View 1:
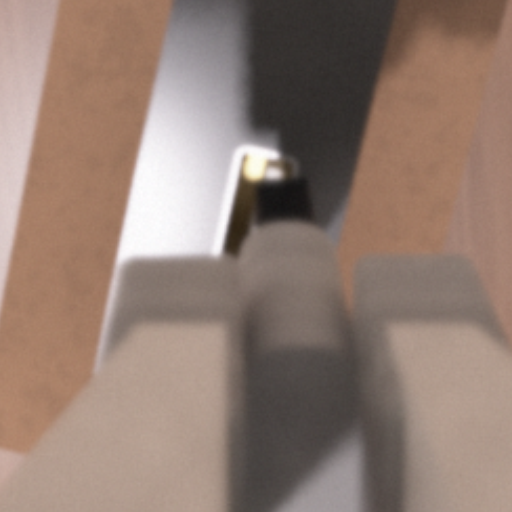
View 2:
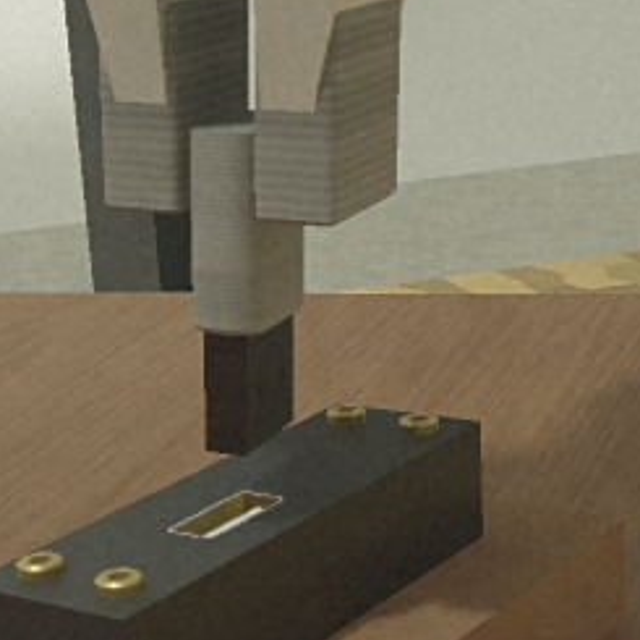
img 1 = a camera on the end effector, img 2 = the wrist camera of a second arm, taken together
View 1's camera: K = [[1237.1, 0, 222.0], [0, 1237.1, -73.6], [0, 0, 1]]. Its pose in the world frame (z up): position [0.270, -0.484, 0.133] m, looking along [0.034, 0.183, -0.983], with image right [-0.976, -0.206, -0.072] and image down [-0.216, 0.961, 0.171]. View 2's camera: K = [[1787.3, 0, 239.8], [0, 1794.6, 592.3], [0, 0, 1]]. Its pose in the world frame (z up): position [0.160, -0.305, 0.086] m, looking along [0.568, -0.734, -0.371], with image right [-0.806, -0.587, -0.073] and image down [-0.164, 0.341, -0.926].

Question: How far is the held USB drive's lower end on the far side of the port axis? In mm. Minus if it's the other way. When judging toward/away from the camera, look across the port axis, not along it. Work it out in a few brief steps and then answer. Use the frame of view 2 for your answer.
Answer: View 2: tip at [250, 436], port at [226, 514]
View 1: tip at [280, 243], port at [253, 219]
Let g be the gap along the axis, d the offset away from view 2's camera, and s the offset to the right in view 2
s ≈ 3.0 mm
In view 2 it looks 7.5 mm out along the axis: 0.94 g + 0.33 d = 7.5
In view 1 it looks 1.7 mm out along the axis: 0.4 g - 0.78 d - 0.48 s = 1.7
Solving: g = 8.0 mm, d = 0.1 mm
=> 0.1

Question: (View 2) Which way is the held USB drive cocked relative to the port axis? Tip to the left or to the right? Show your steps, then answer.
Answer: Tip at [250, 436]
30 mm back along its center line: [248, 125]
If it were straight, that would be at [227, 125]
The difference has a component of 20.1 px to the right
At about 10.81 px/mm, that's 20.1 / 10.81 = 1.9 mm
Its rear end leans asin(1.9 / 30) = 4° that way, so its tip points to the left
=> left

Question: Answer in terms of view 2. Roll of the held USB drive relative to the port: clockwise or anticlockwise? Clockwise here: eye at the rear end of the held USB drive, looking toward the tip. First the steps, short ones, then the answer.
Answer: Across its tip, its midline runs from [229, 434] to [271, 439]
Matched to the port, that would run from [232, 432] to [269, 440]
So it's rolled about 12° anticlockwise
=> anticlockwise

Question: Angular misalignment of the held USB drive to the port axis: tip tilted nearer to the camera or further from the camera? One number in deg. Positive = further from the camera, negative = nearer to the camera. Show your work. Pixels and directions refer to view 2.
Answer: Tip at [250, 436]
30 mm back along its center line: [248, 125]
If it were straight, that would be at [227, 125]
The difference has a component of 1.1 px nearer to the camera
At about 1.42 px/mm, that's 1.1 / 1.42 = 0.8 mm
Its rear end leans asin(0.8 / 30) = 2° that way, so its tip points further from the camera
=> 2
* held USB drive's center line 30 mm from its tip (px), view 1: [301, 451]
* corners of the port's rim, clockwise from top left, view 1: [241, 149], [295, 162], [266, 287], [213, 275]
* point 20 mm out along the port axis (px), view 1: [241, 326]
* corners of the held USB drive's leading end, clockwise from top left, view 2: [204, 452], [254, 416], [294, 422], [247, 457]
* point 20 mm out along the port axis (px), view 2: [211, 318]
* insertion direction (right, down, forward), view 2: [0.07, 0.93, 0.37]
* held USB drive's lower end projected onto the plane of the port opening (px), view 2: [256, 512]
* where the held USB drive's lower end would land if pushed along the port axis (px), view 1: [283, 206]

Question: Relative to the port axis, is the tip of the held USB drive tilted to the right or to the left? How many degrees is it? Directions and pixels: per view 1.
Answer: left, 4°

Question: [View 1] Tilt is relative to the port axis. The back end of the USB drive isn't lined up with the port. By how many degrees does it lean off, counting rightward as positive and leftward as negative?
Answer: +4°
